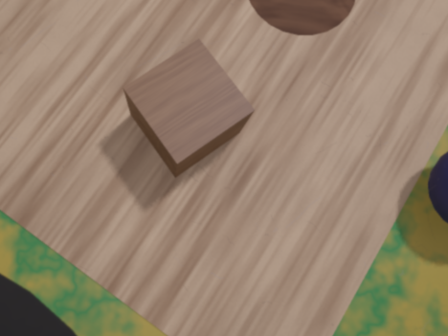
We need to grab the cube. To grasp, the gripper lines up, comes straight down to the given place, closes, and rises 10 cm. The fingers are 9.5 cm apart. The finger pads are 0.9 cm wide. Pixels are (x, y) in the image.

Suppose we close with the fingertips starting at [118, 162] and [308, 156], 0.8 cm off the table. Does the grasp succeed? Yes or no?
No
